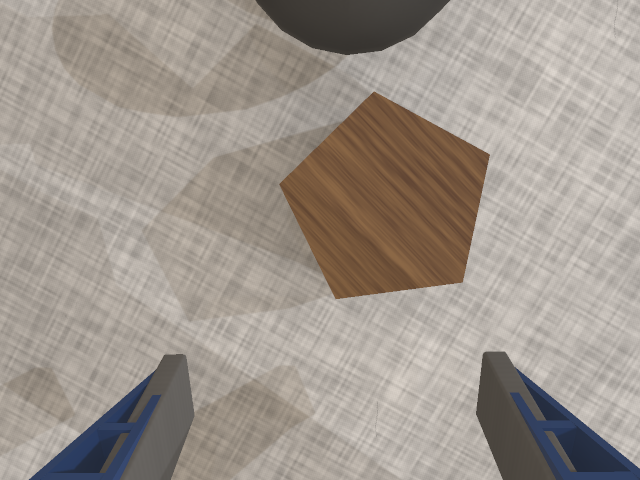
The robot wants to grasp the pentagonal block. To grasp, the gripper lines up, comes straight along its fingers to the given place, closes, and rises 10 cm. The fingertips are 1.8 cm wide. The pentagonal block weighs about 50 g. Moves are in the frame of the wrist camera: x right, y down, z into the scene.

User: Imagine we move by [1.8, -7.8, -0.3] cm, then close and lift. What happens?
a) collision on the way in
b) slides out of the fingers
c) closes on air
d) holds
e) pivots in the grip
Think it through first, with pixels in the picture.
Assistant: Open fingertips: [255, 96] and [550, 89]
Their height above the table: 3.8 cm
Way in: clear.
The fingers overlap it by 0.5 cm from their tips.
They meet a corner or a slope.
That's too steep for friction to hold.
Answer: b

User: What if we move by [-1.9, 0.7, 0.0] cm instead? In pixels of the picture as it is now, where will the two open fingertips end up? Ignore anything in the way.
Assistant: [121, 412] and [407, 411]

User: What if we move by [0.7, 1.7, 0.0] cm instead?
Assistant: [218, 446] and [506, 445]
